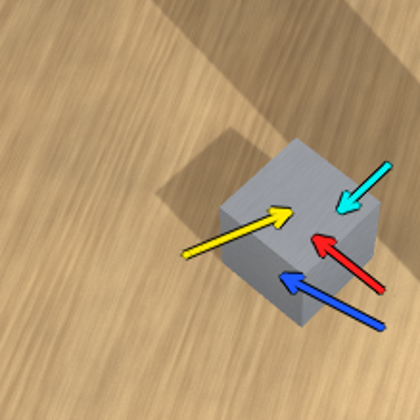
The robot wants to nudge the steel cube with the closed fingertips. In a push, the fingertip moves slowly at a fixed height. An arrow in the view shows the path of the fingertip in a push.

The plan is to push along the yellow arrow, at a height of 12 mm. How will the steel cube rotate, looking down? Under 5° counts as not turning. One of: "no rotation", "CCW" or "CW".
CW
